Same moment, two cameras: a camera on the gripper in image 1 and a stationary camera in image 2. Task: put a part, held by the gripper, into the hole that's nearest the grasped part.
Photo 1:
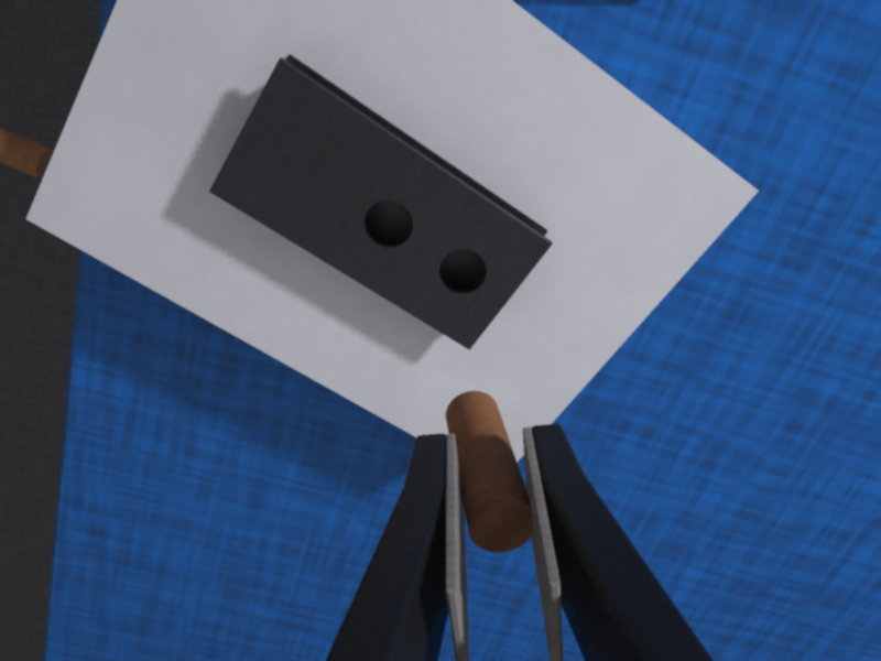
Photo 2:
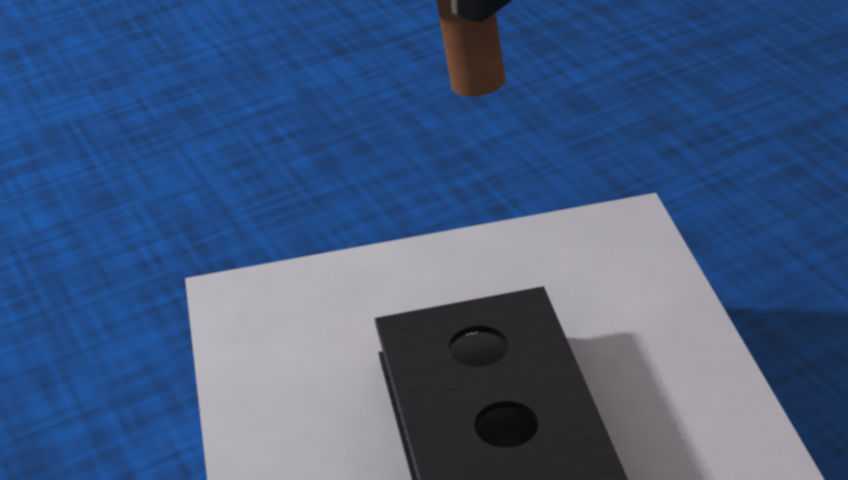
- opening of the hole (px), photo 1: (462, 271)
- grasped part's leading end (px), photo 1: (472, 414)
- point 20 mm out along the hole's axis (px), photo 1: (464, 294)
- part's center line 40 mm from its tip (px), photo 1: (501, 524)
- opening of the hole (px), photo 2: (478, 345)
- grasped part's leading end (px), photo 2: (478, 82)
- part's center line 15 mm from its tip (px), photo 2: (469, 26)
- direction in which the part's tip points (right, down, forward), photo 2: [0.16, 0.81, 0.56]
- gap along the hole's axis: 80.6 mm
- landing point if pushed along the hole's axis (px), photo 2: (490, 333)
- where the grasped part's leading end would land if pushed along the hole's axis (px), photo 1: (465, 287)

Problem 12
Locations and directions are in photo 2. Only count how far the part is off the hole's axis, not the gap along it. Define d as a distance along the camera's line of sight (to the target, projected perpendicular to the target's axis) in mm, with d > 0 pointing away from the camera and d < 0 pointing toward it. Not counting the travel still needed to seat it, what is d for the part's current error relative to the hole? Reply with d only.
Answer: 4.8

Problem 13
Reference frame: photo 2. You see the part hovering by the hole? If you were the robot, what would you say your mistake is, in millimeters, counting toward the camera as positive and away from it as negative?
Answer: -4.8 mm
